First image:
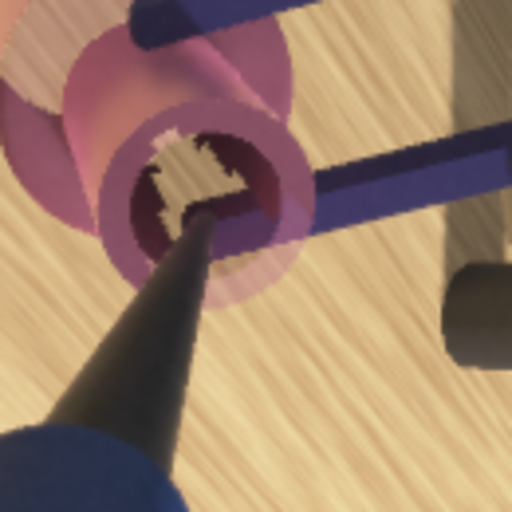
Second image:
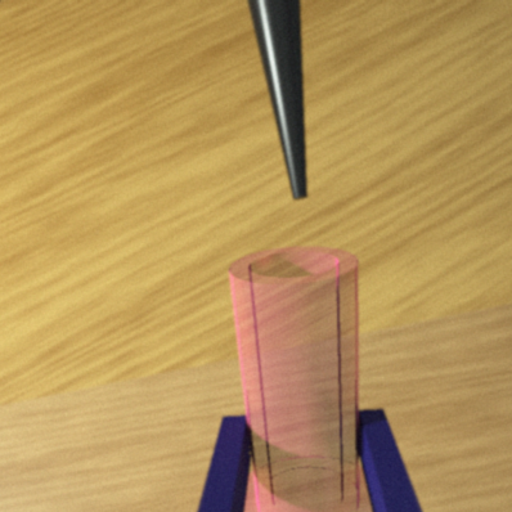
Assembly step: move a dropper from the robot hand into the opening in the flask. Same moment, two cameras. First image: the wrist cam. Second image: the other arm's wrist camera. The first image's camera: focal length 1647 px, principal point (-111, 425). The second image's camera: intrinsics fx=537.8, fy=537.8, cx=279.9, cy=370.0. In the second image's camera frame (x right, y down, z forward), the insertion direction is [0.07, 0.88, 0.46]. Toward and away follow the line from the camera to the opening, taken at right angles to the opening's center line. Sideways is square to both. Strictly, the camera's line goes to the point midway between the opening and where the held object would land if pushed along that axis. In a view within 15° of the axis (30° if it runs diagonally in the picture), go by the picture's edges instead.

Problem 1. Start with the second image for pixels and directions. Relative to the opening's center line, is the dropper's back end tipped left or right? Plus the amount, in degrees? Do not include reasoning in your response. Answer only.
5 deg left
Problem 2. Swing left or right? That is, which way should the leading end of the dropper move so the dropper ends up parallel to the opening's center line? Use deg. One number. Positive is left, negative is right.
5
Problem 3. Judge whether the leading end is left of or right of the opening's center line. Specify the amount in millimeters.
1.7 mm right
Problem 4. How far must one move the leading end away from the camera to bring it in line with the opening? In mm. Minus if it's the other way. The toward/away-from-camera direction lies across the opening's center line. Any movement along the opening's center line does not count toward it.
-1.3
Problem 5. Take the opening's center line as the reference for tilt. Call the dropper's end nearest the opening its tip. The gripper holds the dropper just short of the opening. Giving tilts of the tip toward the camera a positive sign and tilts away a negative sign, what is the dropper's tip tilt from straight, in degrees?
+20°
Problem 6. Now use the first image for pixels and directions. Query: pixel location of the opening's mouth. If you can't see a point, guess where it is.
(205, 207)
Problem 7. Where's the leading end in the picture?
(204, 222)
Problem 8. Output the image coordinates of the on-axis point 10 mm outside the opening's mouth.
(222, 235)
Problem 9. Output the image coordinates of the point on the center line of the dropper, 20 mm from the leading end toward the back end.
(160, 324)
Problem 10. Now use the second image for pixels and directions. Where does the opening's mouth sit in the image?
(293, 263)
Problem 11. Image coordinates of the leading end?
(300, 198)
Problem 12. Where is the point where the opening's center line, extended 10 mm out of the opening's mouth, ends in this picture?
(289, 200)
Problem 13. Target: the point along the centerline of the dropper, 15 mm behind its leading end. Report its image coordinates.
(287, 98)
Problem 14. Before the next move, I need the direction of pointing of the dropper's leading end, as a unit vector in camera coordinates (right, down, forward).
[0.14, 0.98, 0.12]
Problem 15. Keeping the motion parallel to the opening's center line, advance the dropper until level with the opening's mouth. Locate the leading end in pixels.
(303, 260)
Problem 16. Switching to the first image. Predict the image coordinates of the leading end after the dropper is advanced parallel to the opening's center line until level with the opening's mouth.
(189, 194)
